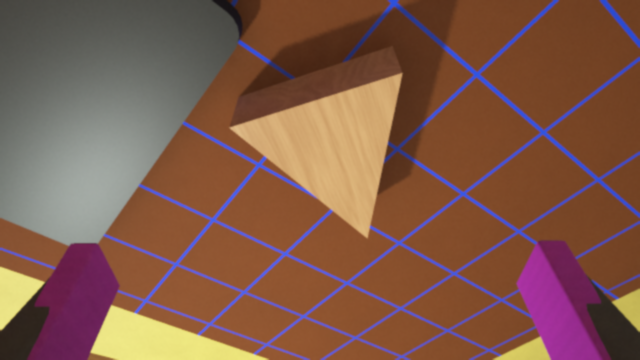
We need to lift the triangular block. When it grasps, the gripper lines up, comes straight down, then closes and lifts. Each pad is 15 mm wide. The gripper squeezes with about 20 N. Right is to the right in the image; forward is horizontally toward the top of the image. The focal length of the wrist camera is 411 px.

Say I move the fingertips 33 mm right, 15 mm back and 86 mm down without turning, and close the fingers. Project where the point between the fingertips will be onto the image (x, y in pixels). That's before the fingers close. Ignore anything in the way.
(391, 132)

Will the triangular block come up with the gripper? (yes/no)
no
